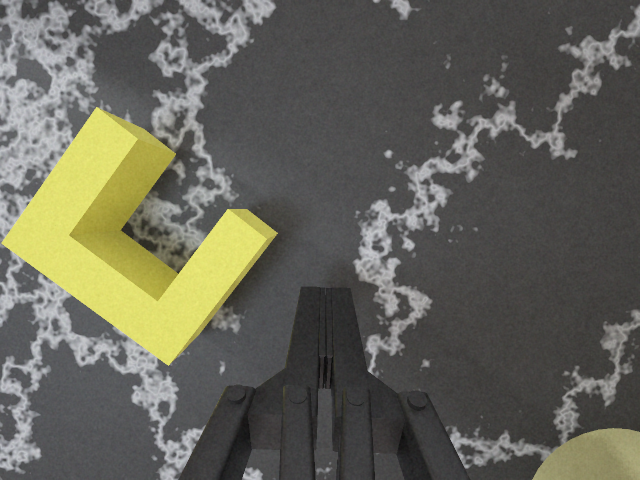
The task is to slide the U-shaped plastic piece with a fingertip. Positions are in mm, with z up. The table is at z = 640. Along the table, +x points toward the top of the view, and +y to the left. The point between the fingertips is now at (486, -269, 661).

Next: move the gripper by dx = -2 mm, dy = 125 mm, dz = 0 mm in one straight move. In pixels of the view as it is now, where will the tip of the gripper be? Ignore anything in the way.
(11, 306)

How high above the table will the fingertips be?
21 mm

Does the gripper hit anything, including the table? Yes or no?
Yes

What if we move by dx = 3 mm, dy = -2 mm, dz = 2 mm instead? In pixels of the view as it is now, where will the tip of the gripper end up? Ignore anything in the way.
(331, 294)

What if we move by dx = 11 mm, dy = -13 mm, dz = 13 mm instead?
(361, 281)
